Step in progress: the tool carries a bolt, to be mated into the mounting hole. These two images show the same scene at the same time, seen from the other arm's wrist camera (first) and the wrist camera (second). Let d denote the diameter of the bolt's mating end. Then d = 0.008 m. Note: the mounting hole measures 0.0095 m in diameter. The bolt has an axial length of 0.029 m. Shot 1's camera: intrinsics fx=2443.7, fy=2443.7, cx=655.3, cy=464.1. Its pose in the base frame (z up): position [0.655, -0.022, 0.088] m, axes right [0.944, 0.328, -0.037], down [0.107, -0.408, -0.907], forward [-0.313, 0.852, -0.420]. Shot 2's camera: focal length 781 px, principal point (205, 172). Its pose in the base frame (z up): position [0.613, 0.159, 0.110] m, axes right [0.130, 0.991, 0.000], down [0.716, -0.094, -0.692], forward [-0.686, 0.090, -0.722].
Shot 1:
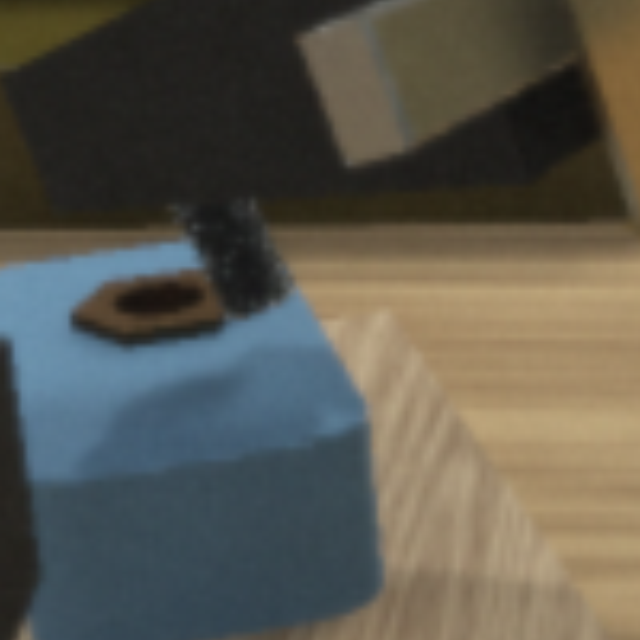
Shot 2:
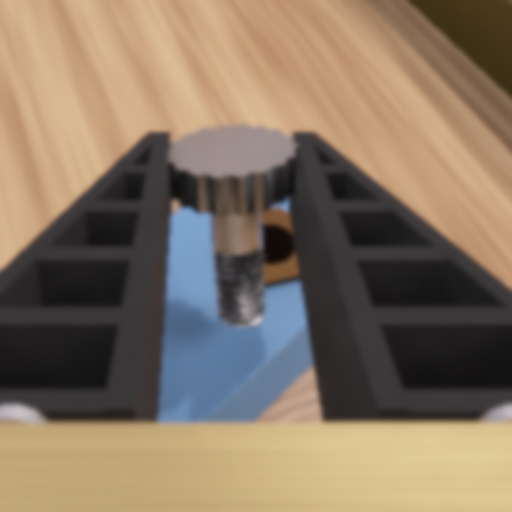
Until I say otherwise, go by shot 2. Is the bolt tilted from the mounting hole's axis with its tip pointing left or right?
Right
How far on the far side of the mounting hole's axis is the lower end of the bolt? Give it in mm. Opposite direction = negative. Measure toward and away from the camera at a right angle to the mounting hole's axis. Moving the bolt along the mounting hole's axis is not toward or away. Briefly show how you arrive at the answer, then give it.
Shot 2: tip at (241, 313), mounting hole at (270, 243)
Shot 1: tip at (262, 306), mounting hole at (159, 299)
Let g be the gap along the axis, d the offset away from shot 2's camera, and s the offset to the right in shot 2
s ≈ -3.9 mm
In shot 2 it looks -11.6 mm out along the axis: 0.63 g + 0.78 d + 0.02 s = -11.6
In shot 1 it looks -1.8 mm out along the axis: 0.94 g + 0.25 d + 0.24 s = -1.8
Solving: g = 3.8 mm, d = -17.9 mm
=> -17.9
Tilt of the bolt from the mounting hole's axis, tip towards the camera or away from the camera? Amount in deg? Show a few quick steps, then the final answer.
Tip at (241, 313)
20 mm back along its center line: (234, 203)
If it were straight, that would be at (246, 234)
The difference has a component of 36.6 px away from the camera
At about 5.22 px/mm, that's 36.6 / 5.22 = 7.0 mm
Its rear end leans asin(7.0 / 20) = 20° that way, so its tip points towards the camera
=> Towards, 20°
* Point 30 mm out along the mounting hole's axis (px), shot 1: (121, 11)
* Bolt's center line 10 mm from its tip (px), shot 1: (217, 213)
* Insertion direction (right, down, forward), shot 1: [0.04, 0.91, 0.42]
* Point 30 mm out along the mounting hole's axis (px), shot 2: (281, 119)
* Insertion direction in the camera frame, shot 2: [0.00, 0.69, 0.72]
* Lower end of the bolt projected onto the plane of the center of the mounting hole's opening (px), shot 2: (240, 326)
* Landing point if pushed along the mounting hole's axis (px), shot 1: (266, 342)
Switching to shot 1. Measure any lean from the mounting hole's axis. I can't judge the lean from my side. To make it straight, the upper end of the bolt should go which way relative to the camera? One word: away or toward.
toward
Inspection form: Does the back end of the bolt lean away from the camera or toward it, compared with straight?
The back end leans 10° away from the camera.
